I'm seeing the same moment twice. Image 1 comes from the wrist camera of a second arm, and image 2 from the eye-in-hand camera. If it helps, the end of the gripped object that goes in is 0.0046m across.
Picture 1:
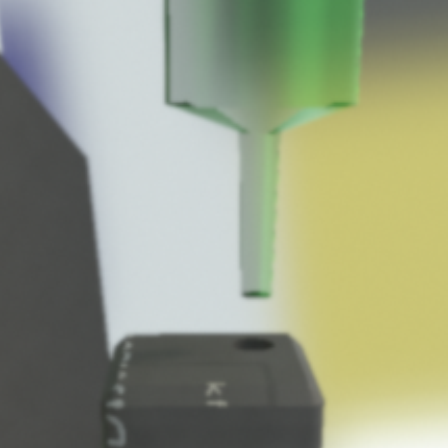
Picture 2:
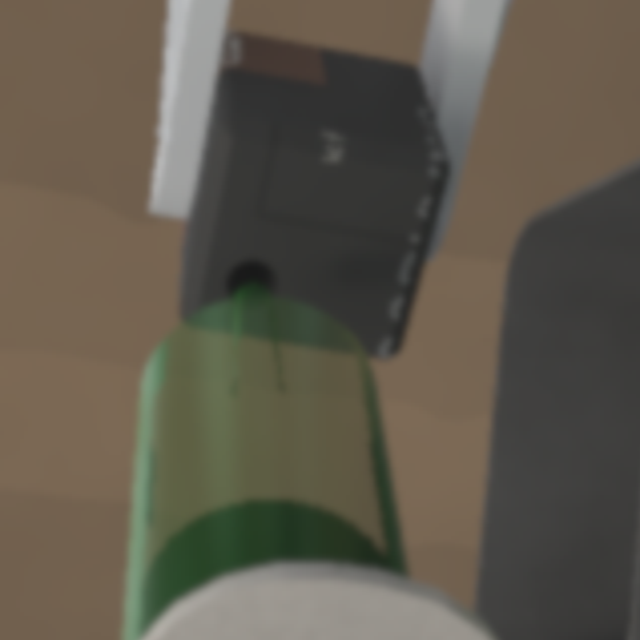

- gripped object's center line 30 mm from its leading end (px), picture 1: (262, 20)
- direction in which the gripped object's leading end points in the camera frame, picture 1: [0.00, 0.95, 0.33]
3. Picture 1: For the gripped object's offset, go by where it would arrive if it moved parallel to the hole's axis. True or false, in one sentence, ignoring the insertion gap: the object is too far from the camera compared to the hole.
False, it is not too far from the camera.
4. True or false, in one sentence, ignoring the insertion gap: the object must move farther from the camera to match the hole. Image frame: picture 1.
True, it must move farther from the camera.
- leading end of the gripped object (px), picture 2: (253, 301)
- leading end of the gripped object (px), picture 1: (256, 294)
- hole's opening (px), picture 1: (252, 344)
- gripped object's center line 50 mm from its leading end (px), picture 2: (267, 588)
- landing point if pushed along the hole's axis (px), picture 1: (254, 347)
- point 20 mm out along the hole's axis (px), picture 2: (256, 375)
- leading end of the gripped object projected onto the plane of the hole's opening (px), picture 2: (252, 274)
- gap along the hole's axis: 6 mm
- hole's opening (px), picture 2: (251, 284)
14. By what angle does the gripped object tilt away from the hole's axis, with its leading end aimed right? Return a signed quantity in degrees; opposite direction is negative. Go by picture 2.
0
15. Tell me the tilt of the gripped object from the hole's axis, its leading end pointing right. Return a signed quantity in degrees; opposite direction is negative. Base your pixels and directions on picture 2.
0
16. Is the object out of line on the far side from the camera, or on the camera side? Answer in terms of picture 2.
On the camera side, 1 mm.
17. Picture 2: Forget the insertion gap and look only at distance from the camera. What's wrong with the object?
Too close to the camera.
